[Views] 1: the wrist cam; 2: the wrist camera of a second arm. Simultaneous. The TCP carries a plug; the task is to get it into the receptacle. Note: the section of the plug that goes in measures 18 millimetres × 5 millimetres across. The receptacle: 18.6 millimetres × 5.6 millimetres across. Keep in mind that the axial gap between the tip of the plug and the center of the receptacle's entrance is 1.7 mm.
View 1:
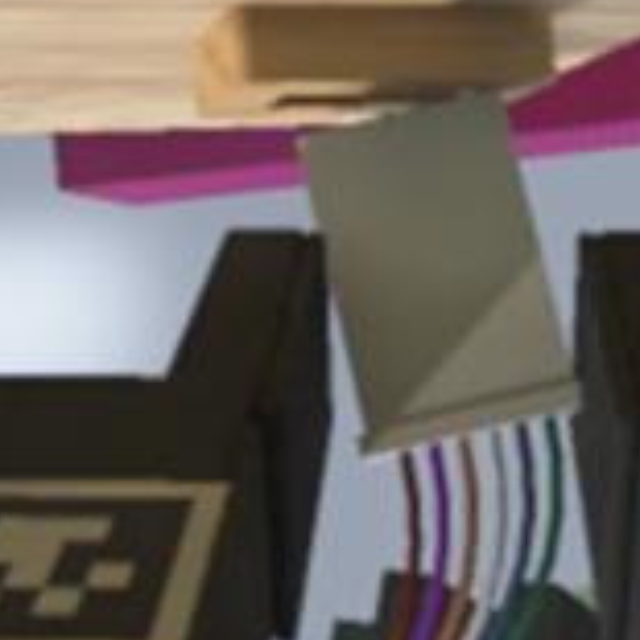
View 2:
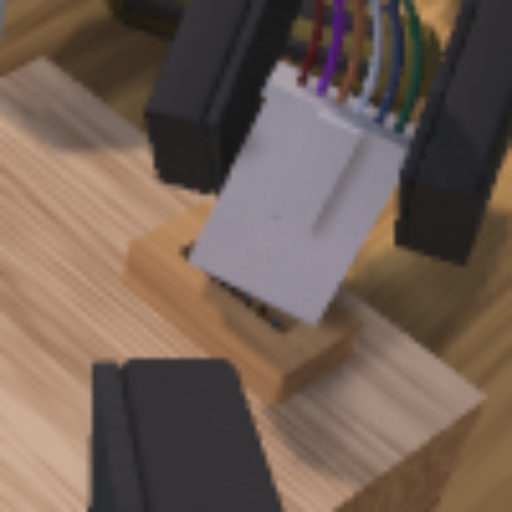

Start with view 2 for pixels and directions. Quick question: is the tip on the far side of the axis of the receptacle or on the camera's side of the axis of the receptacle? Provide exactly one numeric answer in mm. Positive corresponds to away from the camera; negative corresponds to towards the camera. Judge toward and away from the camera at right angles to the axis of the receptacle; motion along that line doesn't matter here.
-1.6
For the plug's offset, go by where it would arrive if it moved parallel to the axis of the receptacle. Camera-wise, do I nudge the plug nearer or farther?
farther
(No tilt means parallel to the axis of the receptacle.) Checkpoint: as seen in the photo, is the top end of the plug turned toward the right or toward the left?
right
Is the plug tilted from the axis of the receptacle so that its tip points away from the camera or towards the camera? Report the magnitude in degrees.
Towards, 6°
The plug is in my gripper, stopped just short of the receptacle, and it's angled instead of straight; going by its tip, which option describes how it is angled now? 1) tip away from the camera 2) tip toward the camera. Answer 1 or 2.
2
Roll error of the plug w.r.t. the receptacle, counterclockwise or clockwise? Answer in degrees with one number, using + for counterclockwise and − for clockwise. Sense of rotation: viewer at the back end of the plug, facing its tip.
+25
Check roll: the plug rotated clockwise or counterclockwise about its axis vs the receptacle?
Counterclockwise
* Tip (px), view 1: (398, 118)
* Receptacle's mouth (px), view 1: (376, 99)
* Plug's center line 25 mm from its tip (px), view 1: (467, 394)
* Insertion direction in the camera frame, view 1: [-0.10, -0.99, 0.02]
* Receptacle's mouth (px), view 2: (243, 283)
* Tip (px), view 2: (255, 285)
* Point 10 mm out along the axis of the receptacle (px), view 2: (260, 226)
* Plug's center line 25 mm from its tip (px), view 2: (337, 130)
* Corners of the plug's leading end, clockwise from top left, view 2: (197, 243), (324, 306), (314, 328), (186, 263)
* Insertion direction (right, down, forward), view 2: [-0.08, 0.63, 0.77]
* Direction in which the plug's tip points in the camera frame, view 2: [-0.26, 0.66, 0.71]
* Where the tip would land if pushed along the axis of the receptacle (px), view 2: (252, 294)
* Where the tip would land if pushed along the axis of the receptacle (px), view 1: (396, 100)
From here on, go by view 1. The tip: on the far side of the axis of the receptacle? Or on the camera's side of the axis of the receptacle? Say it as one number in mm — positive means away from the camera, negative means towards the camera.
+1.3
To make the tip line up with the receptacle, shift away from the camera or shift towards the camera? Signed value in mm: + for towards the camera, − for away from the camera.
+1.3
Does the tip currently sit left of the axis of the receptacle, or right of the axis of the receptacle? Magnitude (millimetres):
Right, 1.7 mm
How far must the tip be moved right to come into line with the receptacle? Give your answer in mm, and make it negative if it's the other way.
-1.7
